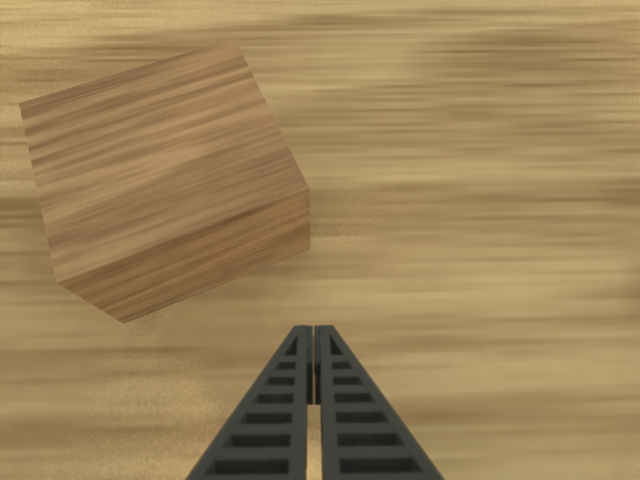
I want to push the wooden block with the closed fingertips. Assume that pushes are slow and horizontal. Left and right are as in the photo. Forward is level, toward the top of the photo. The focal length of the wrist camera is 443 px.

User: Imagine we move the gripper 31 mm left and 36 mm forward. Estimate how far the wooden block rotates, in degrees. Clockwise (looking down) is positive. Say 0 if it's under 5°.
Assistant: 0

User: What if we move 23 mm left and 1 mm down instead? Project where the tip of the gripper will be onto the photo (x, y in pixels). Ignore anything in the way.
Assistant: [219, 345]

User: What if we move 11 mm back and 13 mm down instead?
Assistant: [313, 396]

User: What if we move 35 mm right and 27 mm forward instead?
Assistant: [444, 243]

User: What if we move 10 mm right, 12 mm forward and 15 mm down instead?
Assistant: [350, 314]

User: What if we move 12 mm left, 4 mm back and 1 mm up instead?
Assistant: [260, 362]
